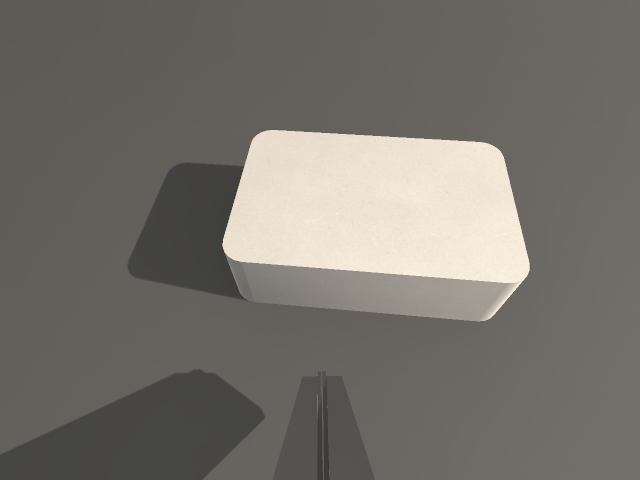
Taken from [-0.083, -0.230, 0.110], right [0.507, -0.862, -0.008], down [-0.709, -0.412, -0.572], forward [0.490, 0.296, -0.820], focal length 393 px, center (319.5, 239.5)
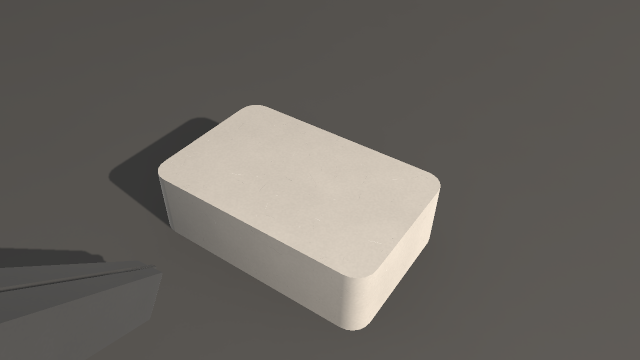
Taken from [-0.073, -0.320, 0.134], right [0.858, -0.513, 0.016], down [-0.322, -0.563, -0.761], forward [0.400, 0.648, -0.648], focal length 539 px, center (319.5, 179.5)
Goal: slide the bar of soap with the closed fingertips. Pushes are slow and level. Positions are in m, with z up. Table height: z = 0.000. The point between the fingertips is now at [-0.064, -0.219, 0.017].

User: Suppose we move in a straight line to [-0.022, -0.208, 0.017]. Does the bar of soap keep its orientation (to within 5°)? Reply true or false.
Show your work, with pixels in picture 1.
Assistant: The push goes from [322, 395] to [364, 244].
In picture 1, it goes mostly up.
The center of mass is at [370, 220]. Projected to the push's height, it's at [371, 210].
The push's line passes through the center of mass.
Pushing up, through the center of mass, slides it with almost no turn.
Answer: true
